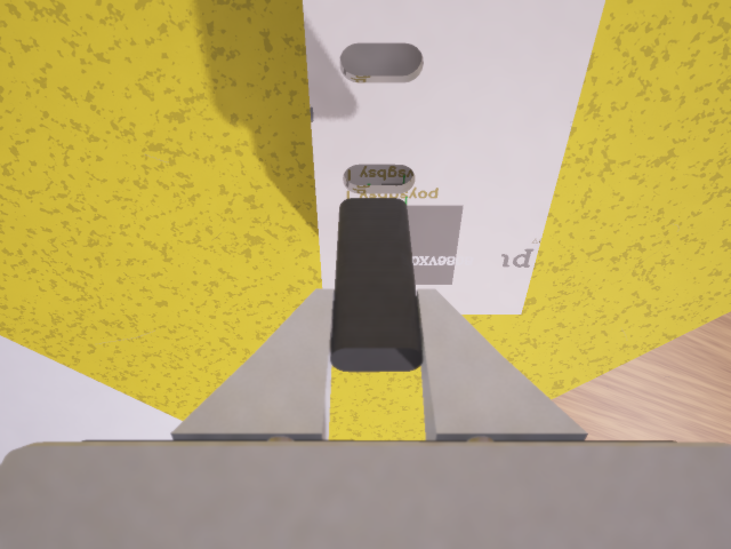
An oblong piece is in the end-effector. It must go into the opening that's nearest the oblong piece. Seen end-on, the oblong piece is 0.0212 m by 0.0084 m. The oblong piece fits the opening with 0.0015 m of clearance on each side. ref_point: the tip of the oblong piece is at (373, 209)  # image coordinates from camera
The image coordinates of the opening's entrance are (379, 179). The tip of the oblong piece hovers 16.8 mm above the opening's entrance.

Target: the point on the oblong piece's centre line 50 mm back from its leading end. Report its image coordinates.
(376, 327)

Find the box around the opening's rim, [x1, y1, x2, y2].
[343, 164, 414, 193]

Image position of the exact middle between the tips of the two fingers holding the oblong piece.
(375, 295)

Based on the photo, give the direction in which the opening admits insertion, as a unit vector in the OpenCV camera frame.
[0.00, -0.66, 0.75]

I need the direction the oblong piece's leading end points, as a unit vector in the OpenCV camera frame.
[0.00, -0.66, 0.75]

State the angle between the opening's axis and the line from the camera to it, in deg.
31°

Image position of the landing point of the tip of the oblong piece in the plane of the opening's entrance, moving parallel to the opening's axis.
(372, 180)

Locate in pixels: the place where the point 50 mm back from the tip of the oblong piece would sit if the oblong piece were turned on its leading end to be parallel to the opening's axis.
(375, 327)

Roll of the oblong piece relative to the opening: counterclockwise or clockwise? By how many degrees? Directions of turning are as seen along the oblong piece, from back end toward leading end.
0°

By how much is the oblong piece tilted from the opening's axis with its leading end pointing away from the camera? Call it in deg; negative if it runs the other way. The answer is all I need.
0
